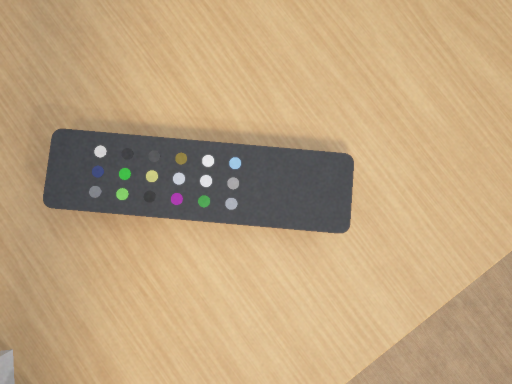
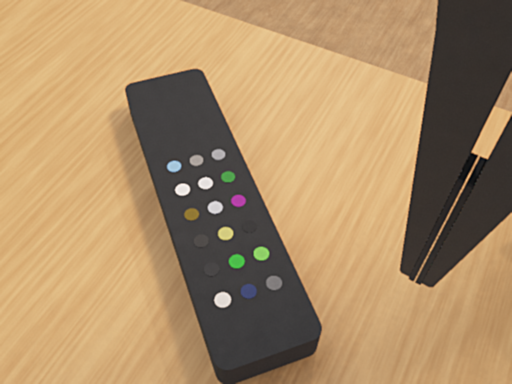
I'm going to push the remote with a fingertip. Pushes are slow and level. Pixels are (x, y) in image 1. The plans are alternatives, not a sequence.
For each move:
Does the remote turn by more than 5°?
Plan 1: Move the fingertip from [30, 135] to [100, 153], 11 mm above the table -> No
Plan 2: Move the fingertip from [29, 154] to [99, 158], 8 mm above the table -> No
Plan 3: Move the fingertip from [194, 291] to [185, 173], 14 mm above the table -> Yes
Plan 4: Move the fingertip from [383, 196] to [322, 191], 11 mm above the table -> No
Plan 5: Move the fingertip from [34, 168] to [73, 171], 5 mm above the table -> No
